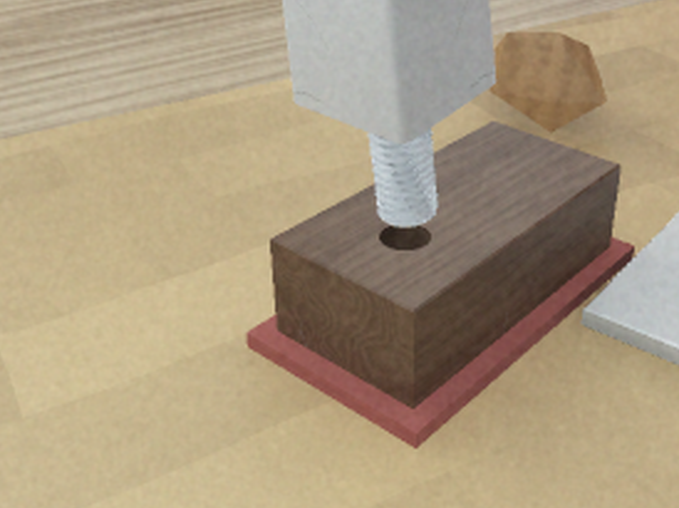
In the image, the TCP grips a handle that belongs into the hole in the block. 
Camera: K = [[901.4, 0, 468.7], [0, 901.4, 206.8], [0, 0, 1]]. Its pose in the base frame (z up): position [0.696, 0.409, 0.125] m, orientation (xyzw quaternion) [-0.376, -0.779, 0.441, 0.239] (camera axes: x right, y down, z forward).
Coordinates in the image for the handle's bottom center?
(408, 211)

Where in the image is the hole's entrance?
(405, 236)

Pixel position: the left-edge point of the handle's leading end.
(378, 212)

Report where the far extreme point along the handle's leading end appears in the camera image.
(407, 194)

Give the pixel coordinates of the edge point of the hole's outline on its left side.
(379, 236)

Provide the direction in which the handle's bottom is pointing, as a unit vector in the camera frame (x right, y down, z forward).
[0.04, 0.81, 0.59]

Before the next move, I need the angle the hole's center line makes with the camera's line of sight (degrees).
58 deg

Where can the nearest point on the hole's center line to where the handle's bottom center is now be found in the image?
(405, 133)

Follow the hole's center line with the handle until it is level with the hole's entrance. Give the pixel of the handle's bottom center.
(407, 324)

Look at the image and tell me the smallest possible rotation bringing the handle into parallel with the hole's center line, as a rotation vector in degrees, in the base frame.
[0, -8, 0]

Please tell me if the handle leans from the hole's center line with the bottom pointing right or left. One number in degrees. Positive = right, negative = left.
5

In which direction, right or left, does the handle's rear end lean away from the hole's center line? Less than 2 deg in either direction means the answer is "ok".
Left

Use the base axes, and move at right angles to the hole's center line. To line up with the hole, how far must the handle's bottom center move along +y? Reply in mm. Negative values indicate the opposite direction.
-19.4

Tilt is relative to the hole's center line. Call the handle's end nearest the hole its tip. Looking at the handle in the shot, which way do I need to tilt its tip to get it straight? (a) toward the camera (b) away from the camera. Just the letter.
a

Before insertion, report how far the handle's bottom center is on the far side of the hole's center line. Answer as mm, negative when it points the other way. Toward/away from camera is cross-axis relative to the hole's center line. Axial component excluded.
-29.4

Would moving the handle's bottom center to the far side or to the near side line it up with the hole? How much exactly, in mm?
Far side, 29.4 mm
